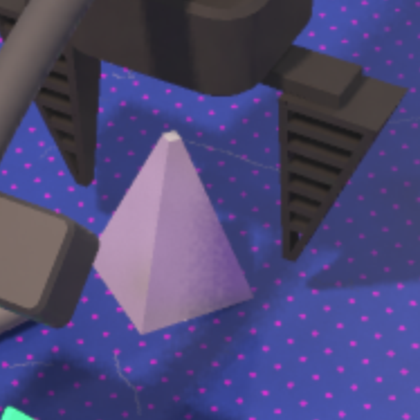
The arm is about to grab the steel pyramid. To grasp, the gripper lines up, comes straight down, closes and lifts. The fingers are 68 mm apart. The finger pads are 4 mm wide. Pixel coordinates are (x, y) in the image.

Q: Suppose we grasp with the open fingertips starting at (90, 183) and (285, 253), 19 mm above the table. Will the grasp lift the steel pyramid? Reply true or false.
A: false
